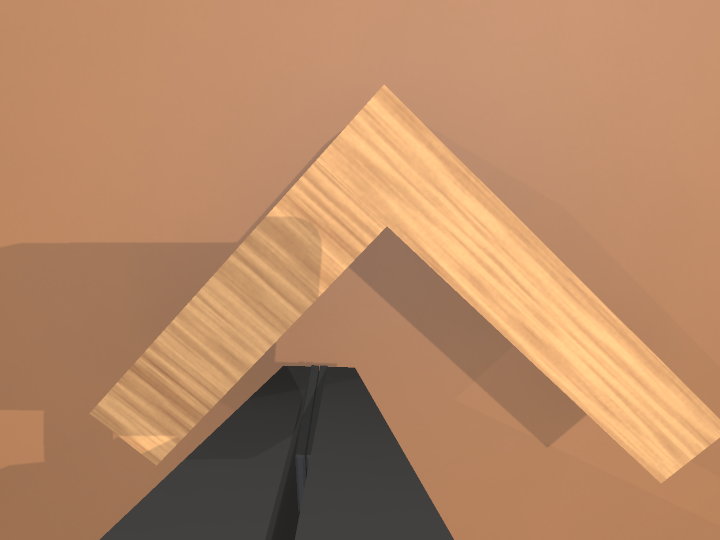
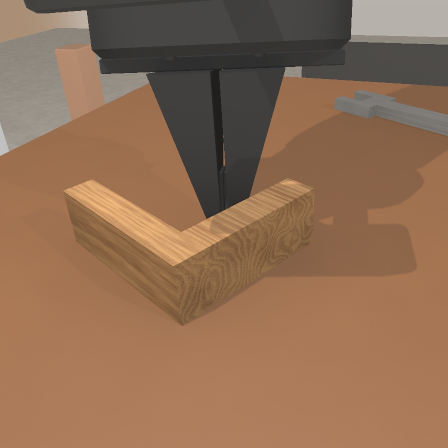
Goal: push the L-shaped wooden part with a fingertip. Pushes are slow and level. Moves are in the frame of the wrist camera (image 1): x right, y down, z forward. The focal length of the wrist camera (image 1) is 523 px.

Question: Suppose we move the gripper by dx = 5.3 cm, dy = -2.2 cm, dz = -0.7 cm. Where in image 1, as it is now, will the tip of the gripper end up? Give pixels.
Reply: [575, 291]

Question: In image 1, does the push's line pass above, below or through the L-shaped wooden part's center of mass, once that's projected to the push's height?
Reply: Below it

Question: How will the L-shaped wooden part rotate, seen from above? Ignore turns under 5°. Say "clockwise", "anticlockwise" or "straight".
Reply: anticlockwise
